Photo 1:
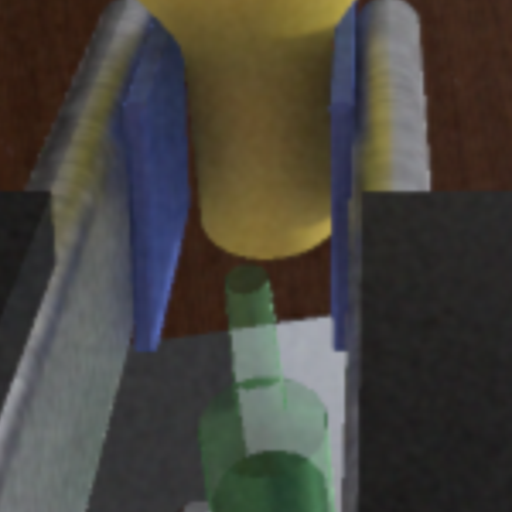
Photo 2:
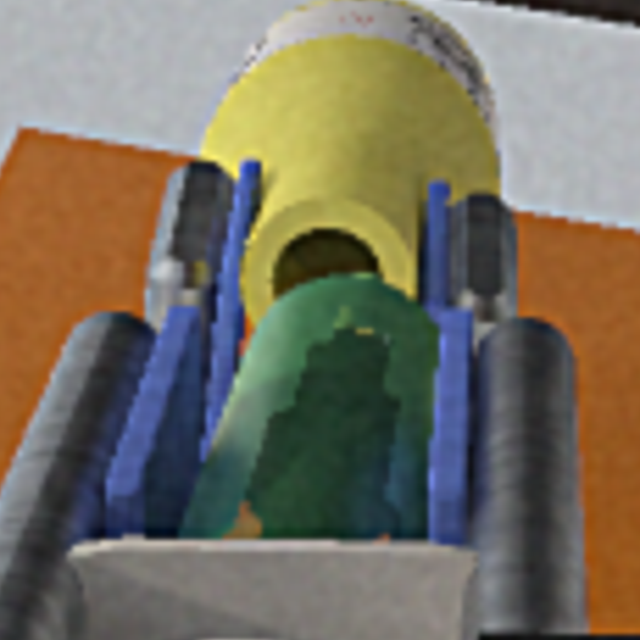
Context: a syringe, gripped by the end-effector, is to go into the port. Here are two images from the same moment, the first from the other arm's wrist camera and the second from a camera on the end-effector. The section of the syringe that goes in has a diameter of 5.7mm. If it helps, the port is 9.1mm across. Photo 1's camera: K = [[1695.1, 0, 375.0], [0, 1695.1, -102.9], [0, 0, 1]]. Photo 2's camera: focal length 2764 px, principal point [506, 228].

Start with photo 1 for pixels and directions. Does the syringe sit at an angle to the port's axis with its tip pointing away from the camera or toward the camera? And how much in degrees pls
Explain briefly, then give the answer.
Tip at [246, 279]
30 mm back along its center line: [268, 475]
If it were straight, that would be at [264, 474]
The difference has a component of 2.1 px toward the camera
At about 7.04 px/mm, that's 2.1 / 7.04 = 0.3 mm
Its rear end leans asin(0.3 / 30) = 1° that way, so its tip points away from the camera
Answer: away, 1°
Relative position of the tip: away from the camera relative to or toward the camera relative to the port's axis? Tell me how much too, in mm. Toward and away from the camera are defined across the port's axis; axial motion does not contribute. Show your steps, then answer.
Photo 1: tip at [246, 279], port at [271, 210]
Photo 2: tip at [365, 300], port at [327, 282]
Let g be the gap along the axis, d the offset away from photo 1's camera, and s the offset to the right in photo 1
s ≈ -3.1 mm
In photo 1 it looks 6.8 mm out along the axis: 0.75 g - 0.66 d - 0.01 s = 6.8
In photo 2 it looks 0.7 mm out along the axis: 0.24 g - 0.97 d - 0.02 s = 0.7
Solving: g = 10.8 mm, d = 2.0 mm
Answer: away, 2.0 mm
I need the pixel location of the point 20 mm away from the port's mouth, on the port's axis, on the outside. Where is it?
[282, 352]
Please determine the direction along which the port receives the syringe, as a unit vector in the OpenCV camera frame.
[-0.03, -0.86, -0.51]
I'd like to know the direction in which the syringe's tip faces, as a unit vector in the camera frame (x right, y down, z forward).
[-0.05, -0.86, -0.51]
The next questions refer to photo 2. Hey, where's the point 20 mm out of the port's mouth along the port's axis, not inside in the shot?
[313, 344]
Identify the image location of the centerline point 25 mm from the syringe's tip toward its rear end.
[345, 389]
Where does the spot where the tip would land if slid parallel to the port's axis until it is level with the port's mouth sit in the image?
[370, 269]
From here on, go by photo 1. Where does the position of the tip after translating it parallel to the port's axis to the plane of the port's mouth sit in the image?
[239, 200]
